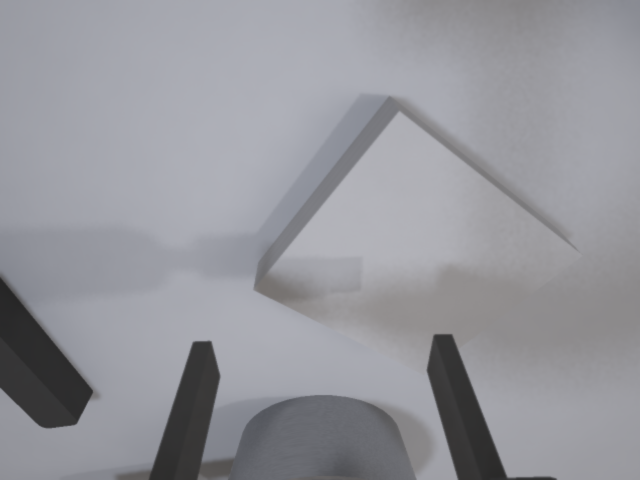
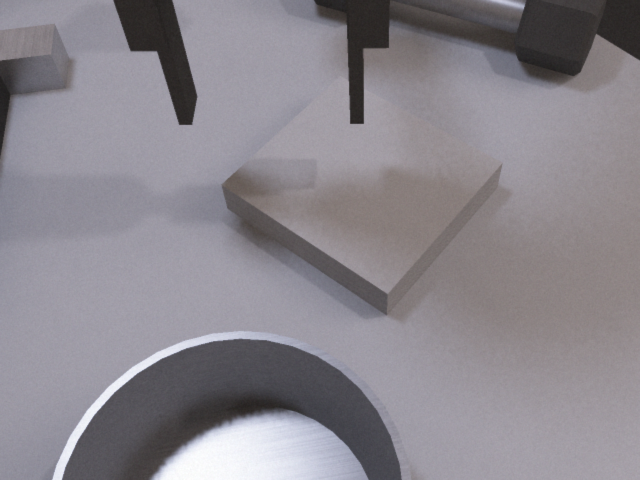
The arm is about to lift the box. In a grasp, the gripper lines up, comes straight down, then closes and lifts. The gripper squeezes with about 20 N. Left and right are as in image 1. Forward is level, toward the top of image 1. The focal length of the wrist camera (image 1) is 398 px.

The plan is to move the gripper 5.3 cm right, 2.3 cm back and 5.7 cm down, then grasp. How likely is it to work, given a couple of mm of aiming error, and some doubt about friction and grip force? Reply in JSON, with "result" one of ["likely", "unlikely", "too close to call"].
{"result": "unlikely"}
